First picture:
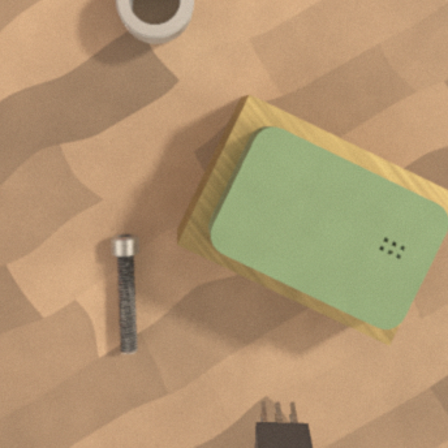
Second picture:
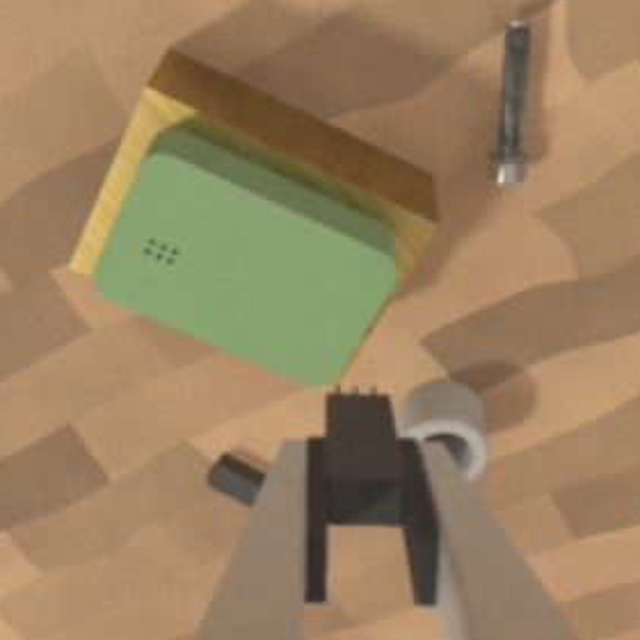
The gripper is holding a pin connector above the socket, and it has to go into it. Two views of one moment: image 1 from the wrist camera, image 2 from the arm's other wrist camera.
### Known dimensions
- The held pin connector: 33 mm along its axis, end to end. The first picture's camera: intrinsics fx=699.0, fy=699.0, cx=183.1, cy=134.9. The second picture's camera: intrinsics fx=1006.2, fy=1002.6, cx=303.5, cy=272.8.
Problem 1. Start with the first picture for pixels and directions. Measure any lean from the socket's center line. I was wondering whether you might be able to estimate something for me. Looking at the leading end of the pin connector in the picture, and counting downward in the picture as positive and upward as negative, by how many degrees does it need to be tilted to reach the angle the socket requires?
+16°
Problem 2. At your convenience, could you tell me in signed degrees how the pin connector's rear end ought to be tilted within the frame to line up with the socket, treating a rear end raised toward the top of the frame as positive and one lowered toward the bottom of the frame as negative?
+16°
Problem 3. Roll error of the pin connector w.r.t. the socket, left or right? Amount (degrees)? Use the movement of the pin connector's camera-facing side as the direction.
25 deg left
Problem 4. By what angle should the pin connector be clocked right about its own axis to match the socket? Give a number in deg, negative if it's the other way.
25
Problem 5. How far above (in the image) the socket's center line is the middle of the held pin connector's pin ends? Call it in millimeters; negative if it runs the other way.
-15.0
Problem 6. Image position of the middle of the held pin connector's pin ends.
(277, 409)
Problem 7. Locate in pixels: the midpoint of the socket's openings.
(392, 248)
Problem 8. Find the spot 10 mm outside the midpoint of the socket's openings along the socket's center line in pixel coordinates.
(404, 255)
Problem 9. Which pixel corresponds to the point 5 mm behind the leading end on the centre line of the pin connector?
(280, 429)
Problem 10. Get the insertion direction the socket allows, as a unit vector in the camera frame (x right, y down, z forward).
[-0.01, -0.03, 1.00]
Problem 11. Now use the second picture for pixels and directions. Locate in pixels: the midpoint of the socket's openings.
(161, 252)
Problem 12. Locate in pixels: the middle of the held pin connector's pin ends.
(354, 396)
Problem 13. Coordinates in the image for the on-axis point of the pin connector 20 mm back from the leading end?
(360, 454)
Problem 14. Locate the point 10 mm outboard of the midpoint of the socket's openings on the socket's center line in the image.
(152, 275)
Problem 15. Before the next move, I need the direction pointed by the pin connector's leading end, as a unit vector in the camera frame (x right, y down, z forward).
[0.01, -0.24, 0.97]
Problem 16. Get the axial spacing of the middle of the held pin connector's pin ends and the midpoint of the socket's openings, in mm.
68.1
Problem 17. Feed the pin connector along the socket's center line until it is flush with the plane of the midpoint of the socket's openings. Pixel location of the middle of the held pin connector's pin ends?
(359, 192)
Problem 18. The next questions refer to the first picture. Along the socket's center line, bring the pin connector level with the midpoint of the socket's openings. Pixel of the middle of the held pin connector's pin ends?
(241, 303)
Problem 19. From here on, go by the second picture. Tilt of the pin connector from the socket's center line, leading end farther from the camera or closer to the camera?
farther
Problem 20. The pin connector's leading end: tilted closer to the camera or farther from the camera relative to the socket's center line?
farther
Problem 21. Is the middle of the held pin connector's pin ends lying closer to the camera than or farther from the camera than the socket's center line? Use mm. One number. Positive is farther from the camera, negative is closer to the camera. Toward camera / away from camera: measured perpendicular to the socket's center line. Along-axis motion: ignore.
-23.2
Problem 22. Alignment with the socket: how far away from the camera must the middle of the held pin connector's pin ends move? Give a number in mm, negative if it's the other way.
23.2
